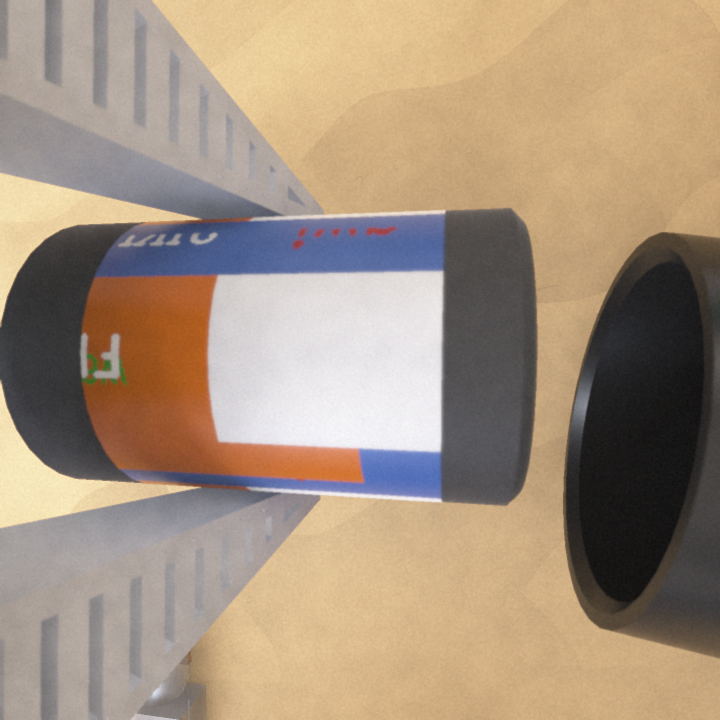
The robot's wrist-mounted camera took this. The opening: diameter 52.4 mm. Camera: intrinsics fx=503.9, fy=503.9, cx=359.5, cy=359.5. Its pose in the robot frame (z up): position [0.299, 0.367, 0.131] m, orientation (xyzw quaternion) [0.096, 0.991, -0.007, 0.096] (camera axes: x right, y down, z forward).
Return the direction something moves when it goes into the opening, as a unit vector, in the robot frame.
[-0.94, 0.35, 0.00]
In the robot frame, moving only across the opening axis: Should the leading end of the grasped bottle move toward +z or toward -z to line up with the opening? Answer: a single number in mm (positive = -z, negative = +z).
-6.1
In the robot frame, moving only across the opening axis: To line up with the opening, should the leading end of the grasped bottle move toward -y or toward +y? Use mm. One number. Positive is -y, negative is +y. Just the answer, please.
-7.6
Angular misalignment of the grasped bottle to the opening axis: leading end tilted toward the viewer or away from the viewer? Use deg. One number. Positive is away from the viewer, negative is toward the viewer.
0.5
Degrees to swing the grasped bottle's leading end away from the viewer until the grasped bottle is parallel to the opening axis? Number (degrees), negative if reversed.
-0.5
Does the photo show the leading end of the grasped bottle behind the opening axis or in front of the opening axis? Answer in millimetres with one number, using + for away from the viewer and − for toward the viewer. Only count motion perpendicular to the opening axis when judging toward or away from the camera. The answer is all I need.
5.9
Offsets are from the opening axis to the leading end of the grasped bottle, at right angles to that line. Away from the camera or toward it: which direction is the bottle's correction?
Toward the camera.
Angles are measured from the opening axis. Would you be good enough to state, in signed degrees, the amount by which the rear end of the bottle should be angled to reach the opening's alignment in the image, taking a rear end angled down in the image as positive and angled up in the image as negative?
-8.9°
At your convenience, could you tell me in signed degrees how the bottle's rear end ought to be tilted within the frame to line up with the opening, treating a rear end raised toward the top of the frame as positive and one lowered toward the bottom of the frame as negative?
+8.9°
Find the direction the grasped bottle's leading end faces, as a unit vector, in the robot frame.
[-0.98, 0.20, -0.01]
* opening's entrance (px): (614, 423)
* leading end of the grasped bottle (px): (514, 357)
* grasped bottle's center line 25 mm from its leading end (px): (376, 355)
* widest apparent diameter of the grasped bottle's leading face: 272 px
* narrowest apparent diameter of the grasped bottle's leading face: 36 px
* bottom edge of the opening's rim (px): (585, 583)
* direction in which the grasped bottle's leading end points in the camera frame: [0.98, 0.01, -0.18]
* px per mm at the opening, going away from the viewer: 2.0
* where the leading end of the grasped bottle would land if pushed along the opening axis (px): (611, 373)
